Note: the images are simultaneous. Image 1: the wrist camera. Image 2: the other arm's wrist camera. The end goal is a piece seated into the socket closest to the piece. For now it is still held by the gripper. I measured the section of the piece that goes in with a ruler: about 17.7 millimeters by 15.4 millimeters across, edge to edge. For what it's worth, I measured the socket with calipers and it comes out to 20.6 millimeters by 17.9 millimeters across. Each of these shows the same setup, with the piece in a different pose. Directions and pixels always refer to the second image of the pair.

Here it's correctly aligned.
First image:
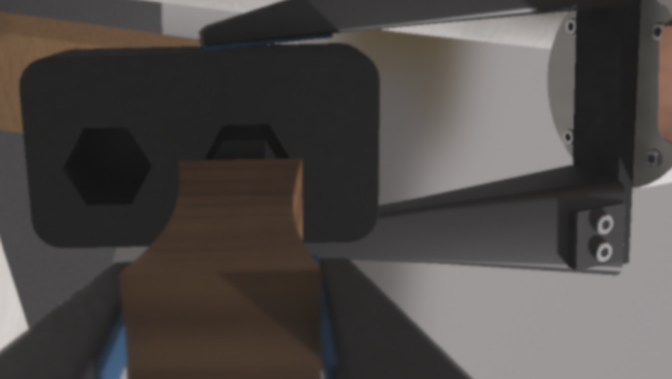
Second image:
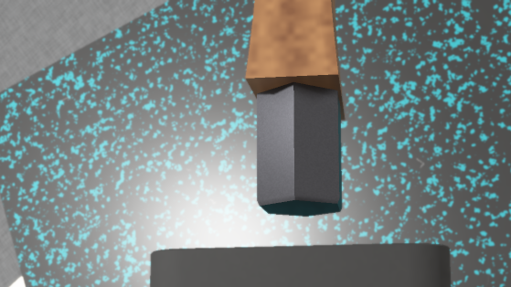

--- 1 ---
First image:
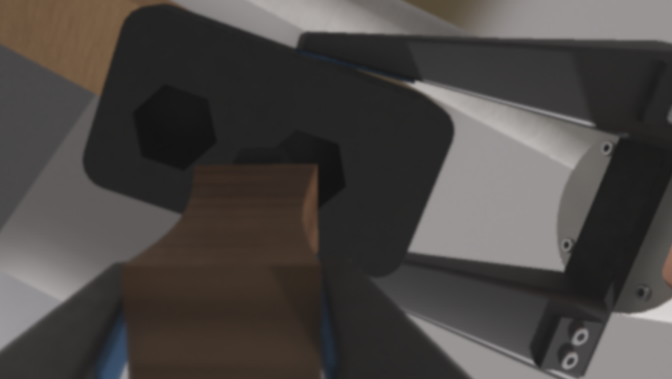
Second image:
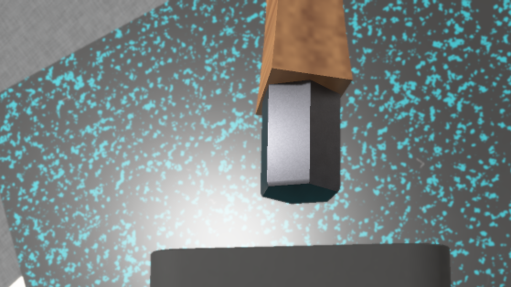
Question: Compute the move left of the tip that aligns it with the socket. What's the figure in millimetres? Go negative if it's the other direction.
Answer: -0.3
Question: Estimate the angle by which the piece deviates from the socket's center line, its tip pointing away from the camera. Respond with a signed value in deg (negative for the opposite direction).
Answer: -3
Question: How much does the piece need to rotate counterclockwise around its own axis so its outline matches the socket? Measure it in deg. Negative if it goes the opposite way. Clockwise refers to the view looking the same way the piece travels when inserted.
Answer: -21
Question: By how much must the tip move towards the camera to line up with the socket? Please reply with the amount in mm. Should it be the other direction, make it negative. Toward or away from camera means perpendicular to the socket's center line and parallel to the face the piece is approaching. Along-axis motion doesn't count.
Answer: 9.5
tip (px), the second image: (299, 194)
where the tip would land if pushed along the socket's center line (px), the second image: (300, 268)

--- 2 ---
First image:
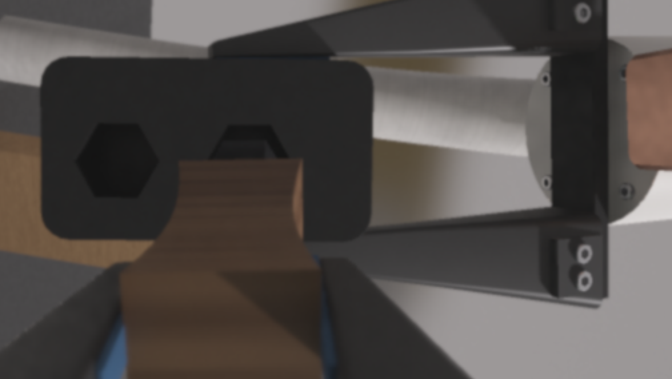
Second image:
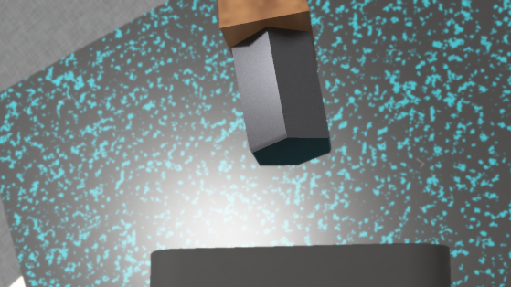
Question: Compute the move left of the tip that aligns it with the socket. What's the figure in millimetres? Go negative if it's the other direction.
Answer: -1.6
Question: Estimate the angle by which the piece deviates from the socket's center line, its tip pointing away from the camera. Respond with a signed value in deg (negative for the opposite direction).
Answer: -3
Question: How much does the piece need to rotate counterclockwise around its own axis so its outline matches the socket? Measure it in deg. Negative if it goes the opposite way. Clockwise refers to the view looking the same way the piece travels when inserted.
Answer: -2
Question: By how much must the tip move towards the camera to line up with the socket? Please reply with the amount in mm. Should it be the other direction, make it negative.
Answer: 0.8
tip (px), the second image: (292, 152)
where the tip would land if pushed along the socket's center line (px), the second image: (293, 265)
